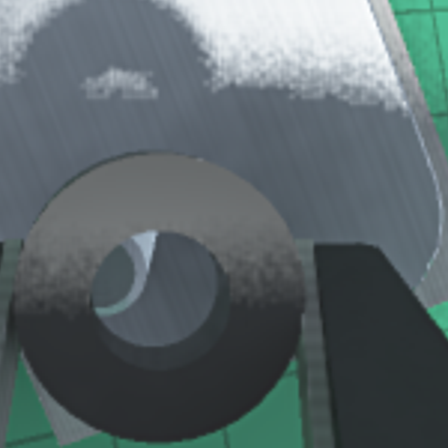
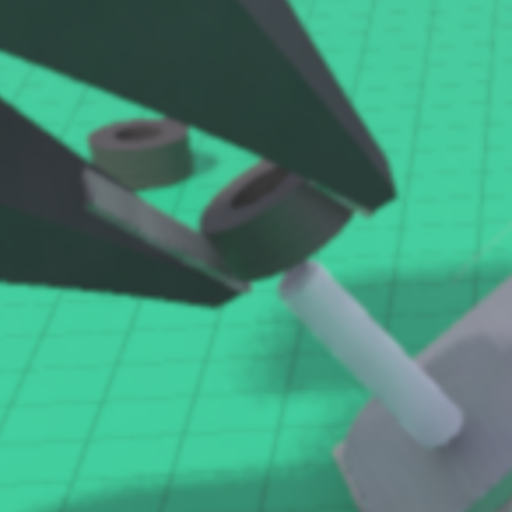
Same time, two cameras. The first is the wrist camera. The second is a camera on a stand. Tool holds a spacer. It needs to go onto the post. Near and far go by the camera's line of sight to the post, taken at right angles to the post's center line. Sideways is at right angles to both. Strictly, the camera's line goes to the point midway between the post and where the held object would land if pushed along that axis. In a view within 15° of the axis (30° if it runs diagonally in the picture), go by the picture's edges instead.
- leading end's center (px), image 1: [153, 283]
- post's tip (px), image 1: [99, 272]
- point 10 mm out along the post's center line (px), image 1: [85, 305]
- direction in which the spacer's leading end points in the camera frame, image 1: [-0.10, -0.03, 0.99]
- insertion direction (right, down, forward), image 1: [0.00, -0.12, 0.99]
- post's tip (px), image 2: [293, 275]
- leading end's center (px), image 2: [297, 238]
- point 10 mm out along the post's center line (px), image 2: [241, 222]
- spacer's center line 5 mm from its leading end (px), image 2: [275, 207]
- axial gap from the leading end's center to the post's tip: 4.1 mm
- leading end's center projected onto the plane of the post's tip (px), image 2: [318, 259]
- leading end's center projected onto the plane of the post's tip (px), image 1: [155, 271]
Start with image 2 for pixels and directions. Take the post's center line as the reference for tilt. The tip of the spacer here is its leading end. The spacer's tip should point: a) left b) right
b
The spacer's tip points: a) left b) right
a
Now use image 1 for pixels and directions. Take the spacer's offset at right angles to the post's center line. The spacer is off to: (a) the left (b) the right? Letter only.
b
